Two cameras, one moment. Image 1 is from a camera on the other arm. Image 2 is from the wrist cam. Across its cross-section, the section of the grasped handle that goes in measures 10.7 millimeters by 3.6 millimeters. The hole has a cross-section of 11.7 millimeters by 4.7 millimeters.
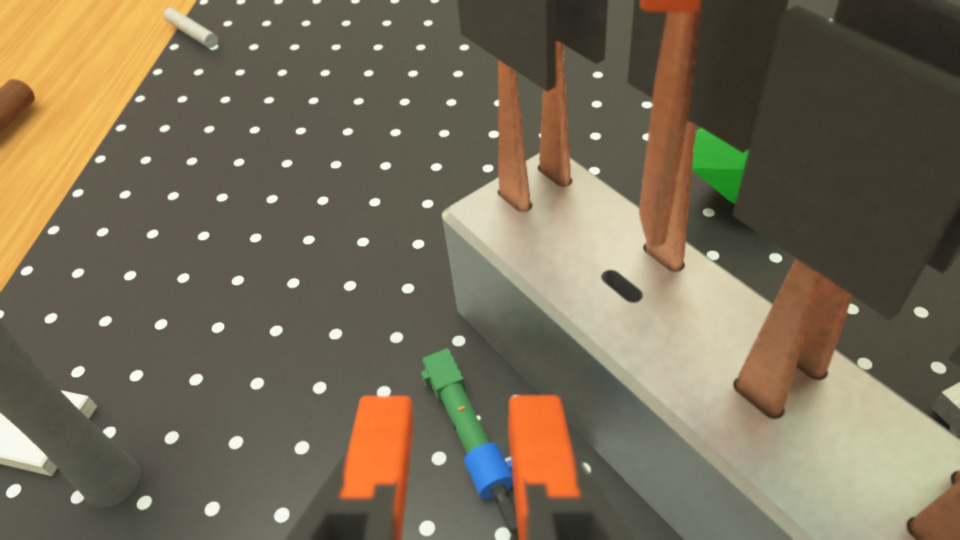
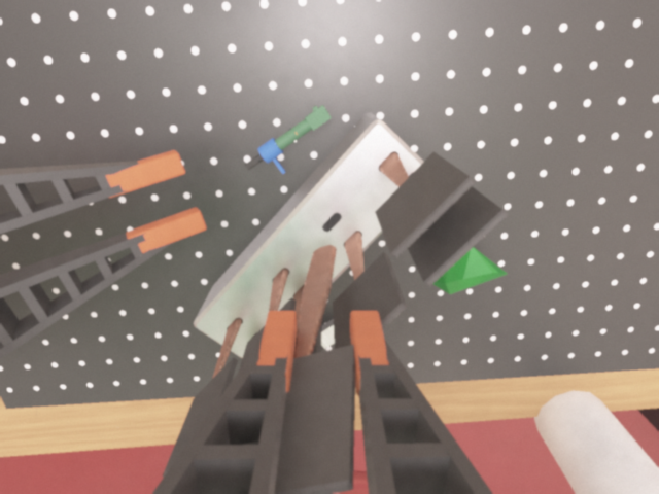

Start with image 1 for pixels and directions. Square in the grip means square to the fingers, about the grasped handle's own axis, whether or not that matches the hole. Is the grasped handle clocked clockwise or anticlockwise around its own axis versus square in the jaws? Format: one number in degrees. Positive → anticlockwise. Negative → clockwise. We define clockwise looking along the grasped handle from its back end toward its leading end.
19

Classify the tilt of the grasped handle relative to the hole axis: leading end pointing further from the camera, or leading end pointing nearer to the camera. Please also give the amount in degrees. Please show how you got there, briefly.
If it were straight, the grasped handle would be seen about 43° from end-on
It's seen about 38° from end-on
Its back end leans 43 - 38 = 5° nearer to the camera, so its leading end points further from the camera
=> 5° further

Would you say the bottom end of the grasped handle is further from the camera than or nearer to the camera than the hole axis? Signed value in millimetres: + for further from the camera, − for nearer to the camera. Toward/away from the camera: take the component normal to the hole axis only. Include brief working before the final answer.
Image 1: leading end at (650, 237), hole at (621, 285)
Image 2: leading end at (325, 248), hole at (331, 222)
Let g be the gap along the axis, d the offset away from image 1's camera, and s the offset to the right in image 1
s ≈ 5.0 mm
In image 1 it looks 10.7 mm out along the axis: 0.64 g + 0.77 d - 0.02 s = 10.7
In image 2 it looks -3.5 mm across the axis (right is positive): 1.0 d - 0.09 s = -3.5
Solving: g = 20.5 mm, d = -3.0 mm
=> -3.0

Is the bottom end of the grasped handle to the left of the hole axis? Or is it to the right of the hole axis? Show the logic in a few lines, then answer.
Leading end at (650, 237), hole at (621, 285)
Gap along the axis ≈ 20.8 mm
Pushed straight in, it lands at (642, 298)
Its miss has a component of 21.8 px to the right
Scale that way ≈ 4.41 px/mm
Offset = 21.8 / 4.41 = 4.9 mm
=> right

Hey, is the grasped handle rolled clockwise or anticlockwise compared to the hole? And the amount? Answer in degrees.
30° clockwise

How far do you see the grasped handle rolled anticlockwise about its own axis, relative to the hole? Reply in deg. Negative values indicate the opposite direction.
-30

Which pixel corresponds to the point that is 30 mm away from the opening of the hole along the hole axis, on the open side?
(631, 192)

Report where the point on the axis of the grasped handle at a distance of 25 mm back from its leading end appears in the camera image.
(663, 152)

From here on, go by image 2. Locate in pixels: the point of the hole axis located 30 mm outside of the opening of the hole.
(333, 245)

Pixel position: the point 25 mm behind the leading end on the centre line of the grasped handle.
(320, 273)

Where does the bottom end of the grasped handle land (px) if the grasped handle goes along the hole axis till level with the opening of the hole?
(325, 231)

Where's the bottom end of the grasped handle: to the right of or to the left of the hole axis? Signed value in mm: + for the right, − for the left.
-3.4

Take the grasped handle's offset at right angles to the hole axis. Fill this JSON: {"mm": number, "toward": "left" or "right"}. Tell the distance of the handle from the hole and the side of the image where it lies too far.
{"mm": 3.4, "toward": "left"}
